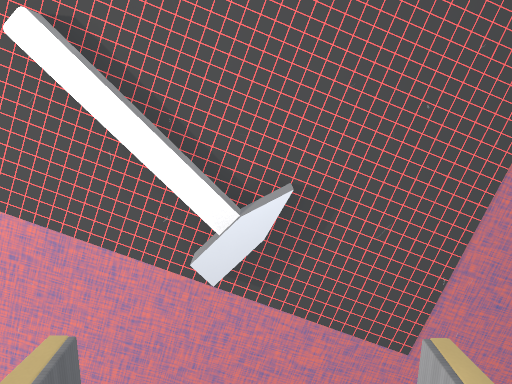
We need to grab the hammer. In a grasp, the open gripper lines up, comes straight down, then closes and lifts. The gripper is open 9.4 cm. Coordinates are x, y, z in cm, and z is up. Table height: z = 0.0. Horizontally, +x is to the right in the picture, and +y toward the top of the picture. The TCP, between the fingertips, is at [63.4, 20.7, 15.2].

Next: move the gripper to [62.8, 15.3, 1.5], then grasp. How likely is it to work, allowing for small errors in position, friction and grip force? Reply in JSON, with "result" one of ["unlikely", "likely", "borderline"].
{"result": "unlikely"}
